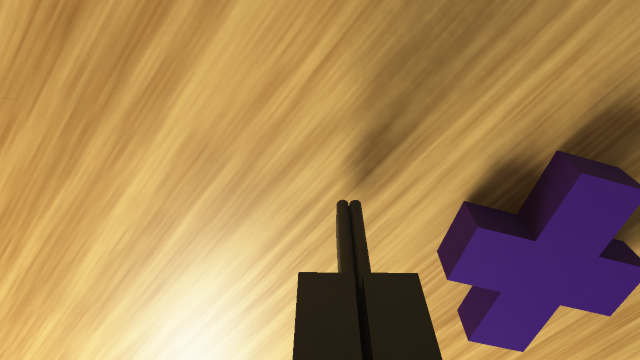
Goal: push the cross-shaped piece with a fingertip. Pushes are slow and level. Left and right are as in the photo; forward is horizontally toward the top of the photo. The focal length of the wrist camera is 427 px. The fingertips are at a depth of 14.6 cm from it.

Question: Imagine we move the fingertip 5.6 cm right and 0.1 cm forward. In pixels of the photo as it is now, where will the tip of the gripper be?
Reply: (512, 215)

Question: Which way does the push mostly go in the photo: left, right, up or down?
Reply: right

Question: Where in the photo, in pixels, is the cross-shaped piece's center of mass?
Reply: (538, 259)

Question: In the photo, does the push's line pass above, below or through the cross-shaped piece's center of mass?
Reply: Above it

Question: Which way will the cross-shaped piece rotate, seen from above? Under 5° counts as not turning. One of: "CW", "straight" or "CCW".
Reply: CW
